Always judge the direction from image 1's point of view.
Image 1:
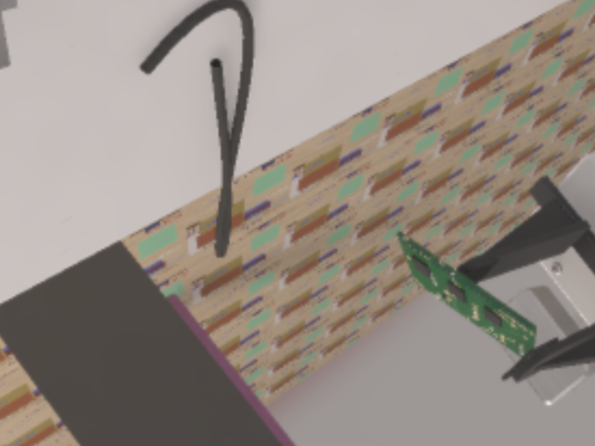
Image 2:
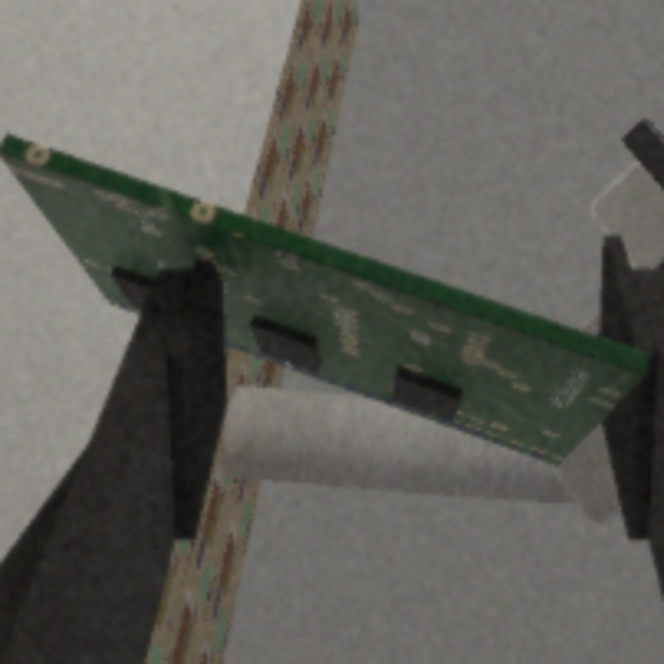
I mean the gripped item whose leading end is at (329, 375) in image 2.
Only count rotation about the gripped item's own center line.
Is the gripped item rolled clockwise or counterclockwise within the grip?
Counterclockwise
